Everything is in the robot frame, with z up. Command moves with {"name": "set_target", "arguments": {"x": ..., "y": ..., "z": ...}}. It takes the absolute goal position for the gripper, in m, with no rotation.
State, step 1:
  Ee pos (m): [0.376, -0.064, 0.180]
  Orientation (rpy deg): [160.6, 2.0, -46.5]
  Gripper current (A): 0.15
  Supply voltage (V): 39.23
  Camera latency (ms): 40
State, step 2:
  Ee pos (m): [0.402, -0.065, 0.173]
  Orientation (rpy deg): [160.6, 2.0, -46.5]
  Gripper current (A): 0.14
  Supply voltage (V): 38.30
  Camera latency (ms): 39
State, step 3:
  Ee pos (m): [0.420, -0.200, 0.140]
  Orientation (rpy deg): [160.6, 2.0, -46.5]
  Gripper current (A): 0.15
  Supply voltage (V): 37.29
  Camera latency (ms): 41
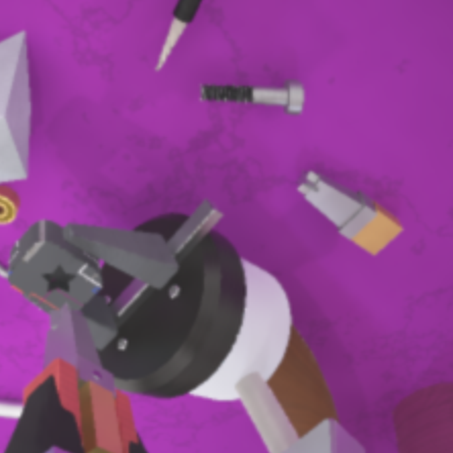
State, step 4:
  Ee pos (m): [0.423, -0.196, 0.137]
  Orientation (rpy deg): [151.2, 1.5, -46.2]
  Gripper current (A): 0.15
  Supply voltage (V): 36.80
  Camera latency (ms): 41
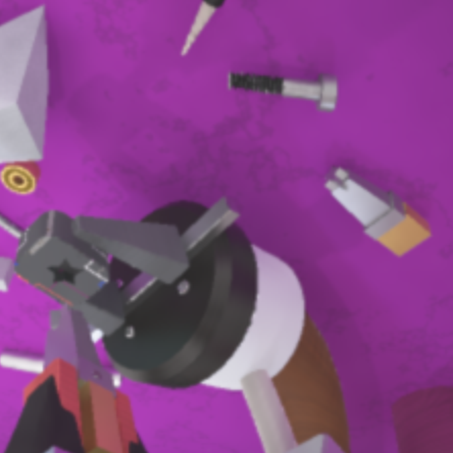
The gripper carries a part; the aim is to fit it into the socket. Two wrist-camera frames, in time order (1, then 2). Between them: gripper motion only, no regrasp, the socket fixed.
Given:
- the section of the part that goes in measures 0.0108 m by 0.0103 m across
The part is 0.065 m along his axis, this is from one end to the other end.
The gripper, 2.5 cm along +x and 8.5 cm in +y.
{"name": "set_target", "arguments": {"x": 0.448, "y": -0.111, "z": 0.137}}
